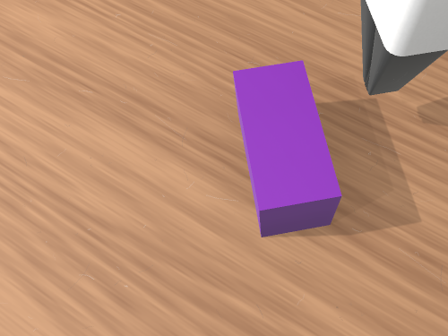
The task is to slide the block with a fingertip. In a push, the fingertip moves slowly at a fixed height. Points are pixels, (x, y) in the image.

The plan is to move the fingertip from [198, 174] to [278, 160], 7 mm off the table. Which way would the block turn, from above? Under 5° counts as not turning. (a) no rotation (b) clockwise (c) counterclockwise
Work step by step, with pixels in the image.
In the image, it goes mostly right.
The center of mass is at [282, 148]. Projected to the push's height, it's at [281, 160].
The push's line passes through the center of mass.
Pushing right, through the center of mass, slides it with almost no turn.
Answer: a
